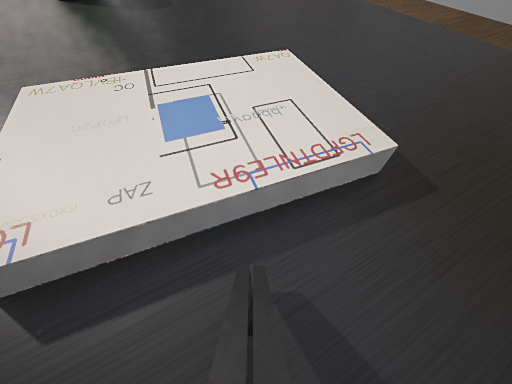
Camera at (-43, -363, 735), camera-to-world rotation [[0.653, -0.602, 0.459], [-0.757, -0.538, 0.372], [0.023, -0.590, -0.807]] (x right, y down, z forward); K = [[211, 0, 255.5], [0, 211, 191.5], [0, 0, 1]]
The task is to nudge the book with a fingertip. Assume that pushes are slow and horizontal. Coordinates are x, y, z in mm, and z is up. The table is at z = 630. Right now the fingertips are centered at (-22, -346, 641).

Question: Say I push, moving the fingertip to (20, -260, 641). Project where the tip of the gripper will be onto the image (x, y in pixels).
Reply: (198, 136)

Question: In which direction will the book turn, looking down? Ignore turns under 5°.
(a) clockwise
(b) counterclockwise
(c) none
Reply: c
